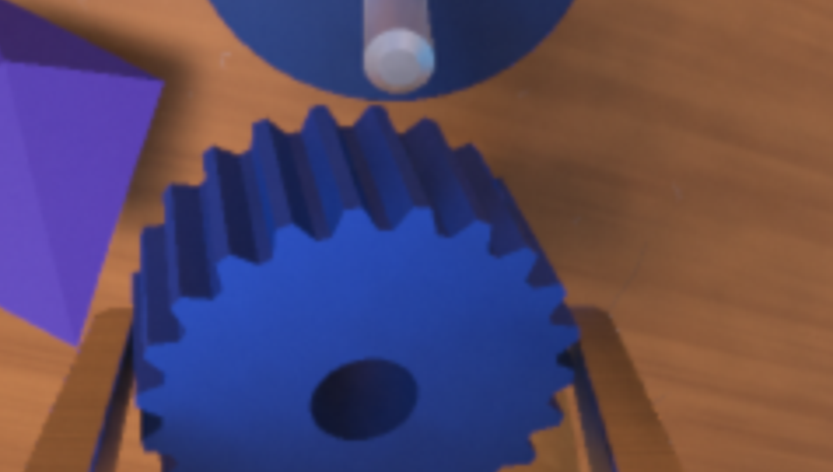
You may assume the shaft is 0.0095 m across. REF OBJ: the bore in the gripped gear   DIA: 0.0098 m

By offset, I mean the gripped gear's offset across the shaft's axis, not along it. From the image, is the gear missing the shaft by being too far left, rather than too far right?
Yes

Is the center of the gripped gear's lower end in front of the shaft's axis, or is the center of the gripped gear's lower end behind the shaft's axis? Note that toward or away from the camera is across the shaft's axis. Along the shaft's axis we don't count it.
behind

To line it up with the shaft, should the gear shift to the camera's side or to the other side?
the camera's side

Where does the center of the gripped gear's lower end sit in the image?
(331, 282)

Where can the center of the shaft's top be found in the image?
(399, 67)

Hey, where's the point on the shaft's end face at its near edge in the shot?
(399, 49)

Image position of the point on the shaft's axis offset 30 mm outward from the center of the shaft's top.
(404, 180)

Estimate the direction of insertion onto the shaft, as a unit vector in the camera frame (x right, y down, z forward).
[0.02, -0.64, 0.77]

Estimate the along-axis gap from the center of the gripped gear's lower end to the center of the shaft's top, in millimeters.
42.7

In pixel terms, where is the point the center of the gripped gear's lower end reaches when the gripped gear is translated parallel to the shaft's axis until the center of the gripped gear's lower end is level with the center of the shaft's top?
(342, 97)
